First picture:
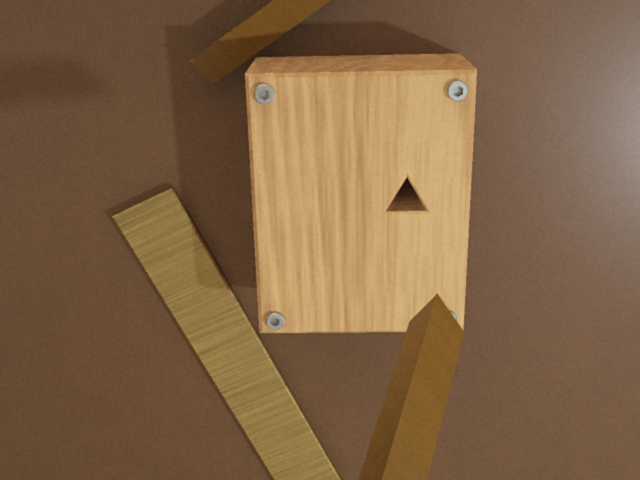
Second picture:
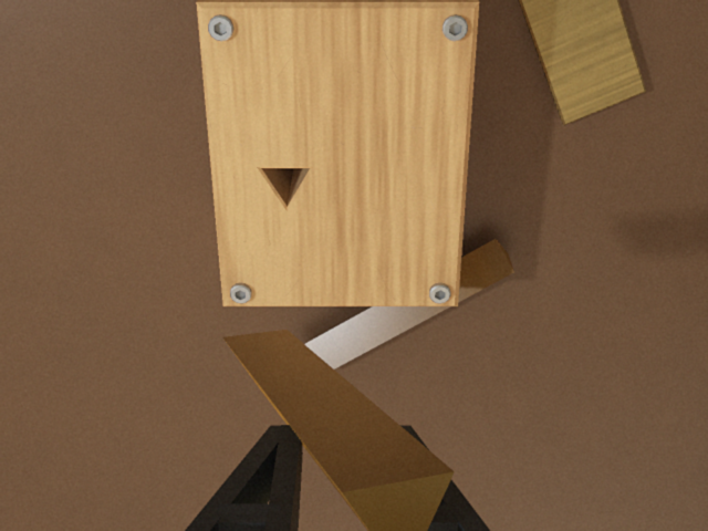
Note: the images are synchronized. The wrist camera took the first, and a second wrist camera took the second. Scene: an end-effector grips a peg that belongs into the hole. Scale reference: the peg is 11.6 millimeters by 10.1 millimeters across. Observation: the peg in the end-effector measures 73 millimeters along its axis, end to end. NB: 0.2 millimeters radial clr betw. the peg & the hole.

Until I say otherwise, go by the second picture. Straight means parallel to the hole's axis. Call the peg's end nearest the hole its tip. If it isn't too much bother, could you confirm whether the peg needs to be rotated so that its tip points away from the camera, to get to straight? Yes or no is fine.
No

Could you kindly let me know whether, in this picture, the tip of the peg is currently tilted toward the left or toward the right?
The tip is tilted toward the left.
